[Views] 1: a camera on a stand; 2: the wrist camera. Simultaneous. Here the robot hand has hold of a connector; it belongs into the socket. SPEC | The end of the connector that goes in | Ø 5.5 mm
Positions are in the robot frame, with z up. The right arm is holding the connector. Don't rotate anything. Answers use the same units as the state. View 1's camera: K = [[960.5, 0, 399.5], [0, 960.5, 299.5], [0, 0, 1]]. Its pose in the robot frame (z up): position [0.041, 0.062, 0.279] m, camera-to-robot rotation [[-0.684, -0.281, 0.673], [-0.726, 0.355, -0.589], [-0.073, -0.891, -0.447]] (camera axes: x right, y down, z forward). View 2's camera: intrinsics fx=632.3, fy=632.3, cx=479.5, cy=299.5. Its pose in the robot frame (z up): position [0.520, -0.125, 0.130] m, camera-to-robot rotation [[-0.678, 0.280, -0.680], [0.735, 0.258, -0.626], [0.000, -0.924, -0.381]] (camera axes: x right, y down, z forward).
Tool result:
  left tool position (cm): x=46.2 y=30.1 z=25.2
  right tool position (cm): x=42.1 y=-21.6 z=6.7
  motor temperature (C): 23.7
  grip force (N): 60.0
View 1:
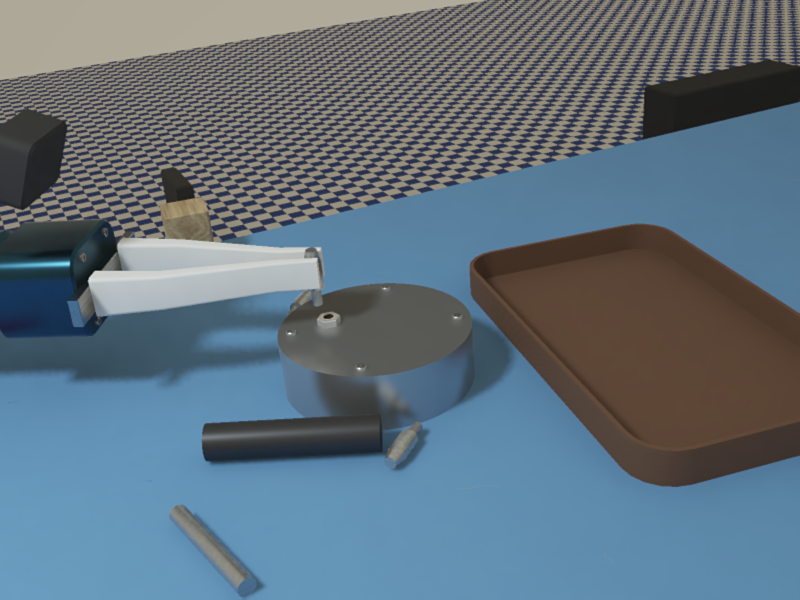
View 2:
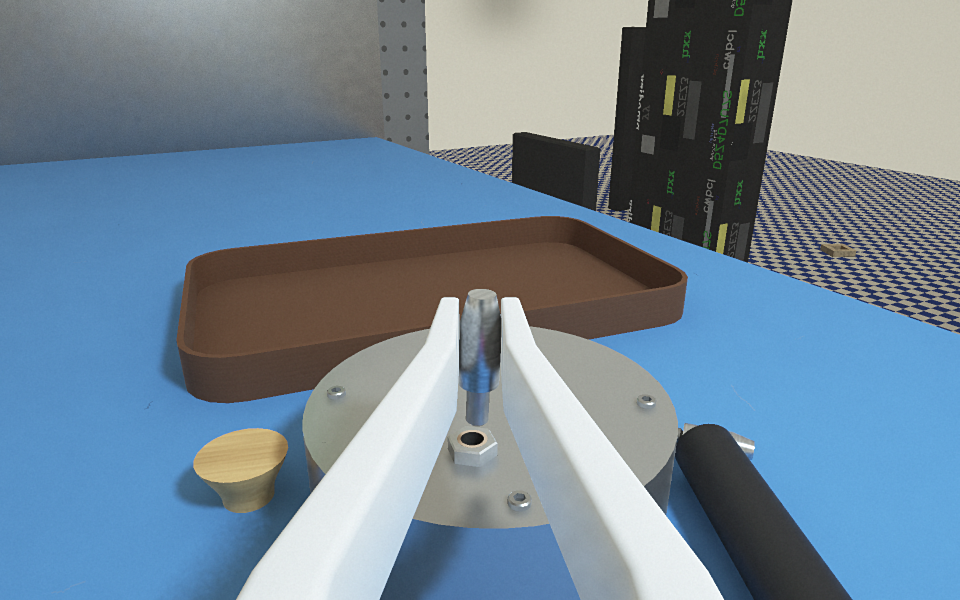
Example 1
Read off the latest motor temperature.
23.7 C
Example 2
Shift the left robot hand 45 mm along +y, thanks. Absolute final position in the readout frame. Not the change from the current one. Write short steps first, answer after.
Now at x=46.2 y=30.1 z=25.2
Move by x=0.0 y=4.5 z=0.0
x: 46.2 + 0.0 = 46.2
y: 30.1 + 4.5 = 34.6
z: 25.2 + 0.0 = 25.2
=> x=46.2 y=34.6 z=25.2
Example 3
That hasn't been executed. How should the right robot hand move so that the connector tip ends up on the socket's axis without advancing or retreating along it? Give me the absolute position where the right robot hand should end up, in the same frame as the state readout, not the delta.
x=41.8 y=-22.0 z=6.7
